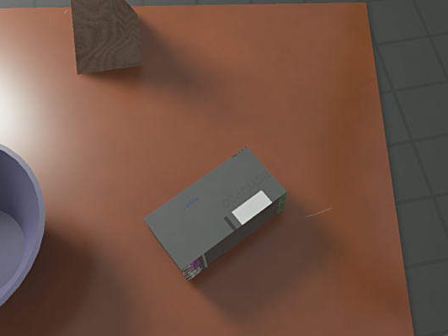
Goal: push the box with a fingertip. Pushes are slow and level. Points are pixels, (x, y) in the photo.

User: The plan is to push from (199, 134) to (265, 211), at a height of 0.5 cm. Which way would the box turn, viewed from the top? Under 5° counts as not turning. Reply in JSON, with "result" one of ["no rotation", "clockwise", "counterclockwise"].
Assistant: {"result": "clockwise"}
